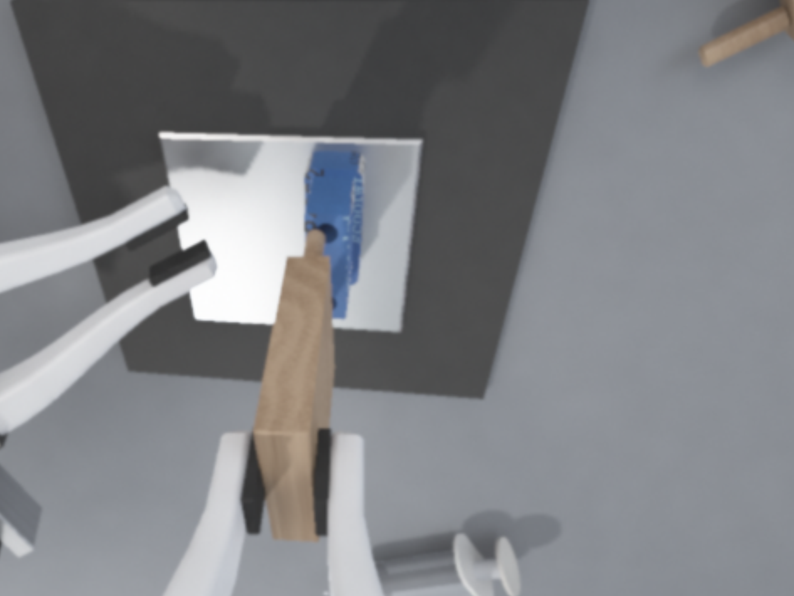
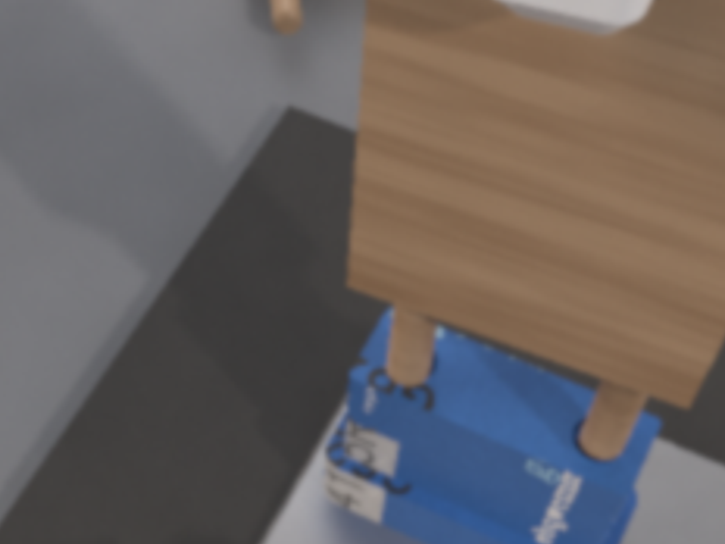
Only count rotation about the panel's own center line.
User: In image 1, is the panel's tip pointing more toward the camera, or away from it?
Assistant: Away
